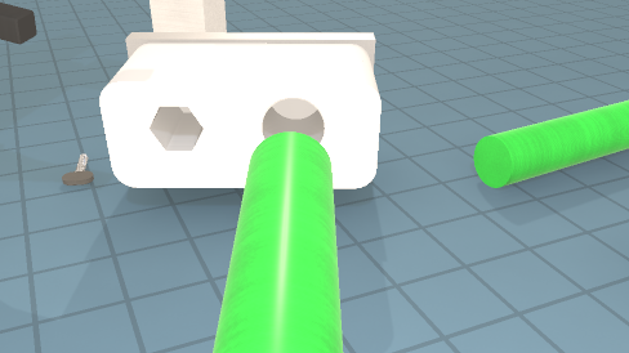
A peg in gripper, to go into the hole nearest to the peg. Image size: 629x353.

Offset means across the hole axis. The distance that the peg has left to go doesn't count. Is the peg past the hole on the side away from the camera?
No
